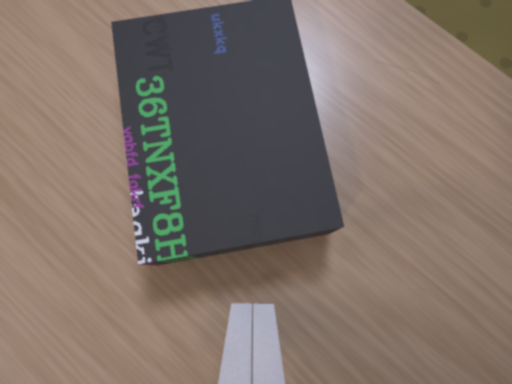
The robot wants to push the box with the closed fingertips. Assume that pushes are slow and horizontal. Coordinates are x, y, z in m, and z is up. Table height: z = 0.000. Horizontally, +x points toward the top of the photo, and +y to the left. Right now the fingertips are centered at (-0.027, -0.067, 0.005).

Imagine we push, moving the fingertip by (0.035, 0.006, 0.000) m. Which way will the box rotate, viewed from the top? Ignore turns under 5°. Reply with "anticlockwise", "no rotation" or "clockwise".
no rotation

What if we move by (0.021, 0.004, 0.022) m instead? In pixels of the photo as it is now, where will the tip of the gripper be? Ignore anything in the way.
(237, 251)
